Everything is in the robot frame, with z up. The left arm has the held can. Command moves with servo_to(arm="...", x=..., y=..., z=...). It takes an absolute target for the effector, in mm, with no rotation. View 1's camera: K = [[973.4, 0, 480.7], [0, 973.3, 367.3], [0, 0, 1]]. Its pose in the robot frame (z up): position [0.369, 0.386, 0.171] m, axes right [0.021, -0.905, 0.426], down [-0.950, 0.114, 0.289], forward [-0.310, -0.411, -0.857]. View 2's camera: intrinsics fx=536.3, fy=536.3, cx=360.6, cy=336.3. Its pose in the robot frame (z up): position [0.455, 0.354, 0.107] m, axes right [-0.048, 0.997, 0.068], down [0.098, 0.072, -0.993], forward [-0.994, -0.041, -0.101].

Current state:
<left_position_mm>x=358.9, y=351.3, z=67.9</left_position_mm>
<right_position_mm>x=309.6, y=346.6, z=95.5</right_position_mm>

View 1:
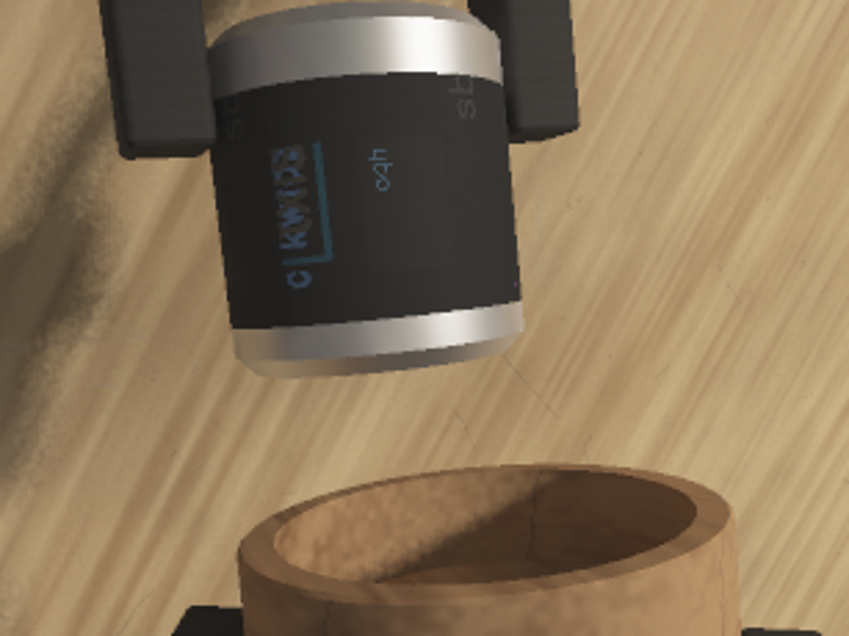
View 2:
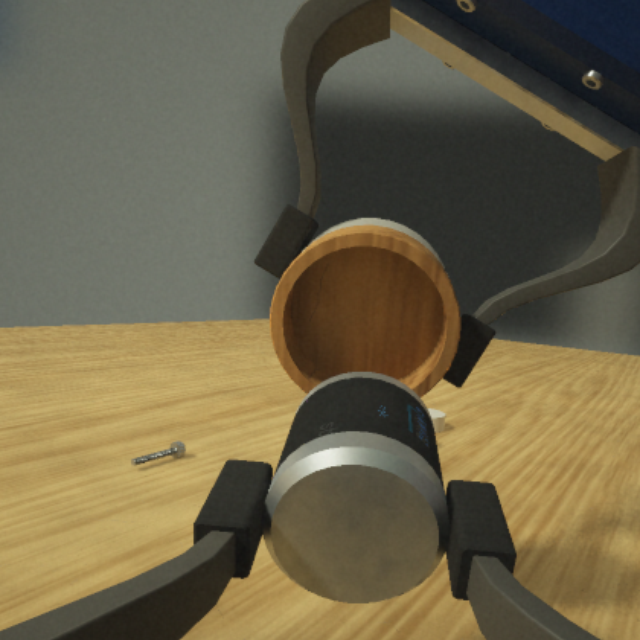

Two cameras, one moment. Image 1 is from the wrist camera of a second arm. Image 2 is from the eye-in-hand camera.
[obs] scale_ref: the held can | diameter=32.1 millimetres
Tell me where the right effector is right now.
x=309.6, y=346.6, z=95.5
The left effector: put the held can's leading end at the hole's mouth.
servo_to(arm="left", x=349.9, y=349.5, z=91.0)
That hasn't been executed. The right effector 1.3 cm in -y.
servo_to(arm="right", x=309.6, y=333.6, z=95.5)
